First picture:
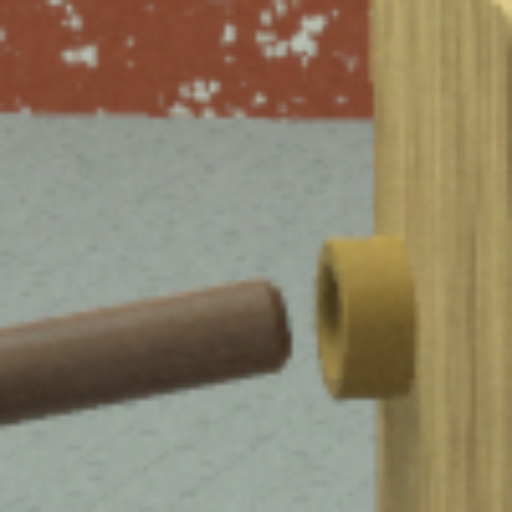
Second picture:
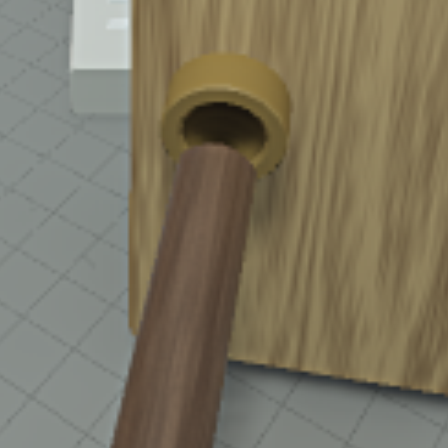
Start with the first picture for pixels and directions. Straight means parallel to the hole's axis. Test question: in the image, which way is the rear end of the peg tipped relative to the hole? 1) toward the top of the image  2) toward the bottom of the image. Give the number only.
2

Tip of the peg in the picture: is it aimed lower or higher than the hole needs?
higher

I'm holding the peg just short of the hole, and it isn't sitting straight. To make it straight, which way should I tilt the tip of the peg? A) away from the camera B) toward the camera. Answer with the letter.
A

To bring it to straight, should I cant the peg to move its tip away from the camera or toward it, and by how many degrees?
Tip away from the camera, 4°
